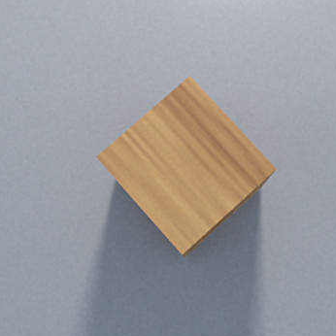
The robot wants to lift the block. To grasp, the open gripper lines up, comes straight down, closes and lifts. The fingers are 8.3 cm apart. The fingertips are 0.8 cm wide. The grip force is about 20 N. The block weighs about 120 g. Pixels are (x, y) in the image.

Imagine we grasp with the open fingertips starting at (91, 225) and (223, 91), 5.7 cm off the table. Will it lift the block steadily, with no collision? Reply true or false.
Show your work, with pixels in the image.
Way in: clear.
The fingers overlap it by 1.4 cm from their tips.
Width at the pads: 5.2 cm
Once gripped, the pads press on it head-on.
Weight: about 120 g
Center of mass: (187, 174), 1.2 cm horizontally from the middle of where it's gripped
The pads can hold that.
Answer: true
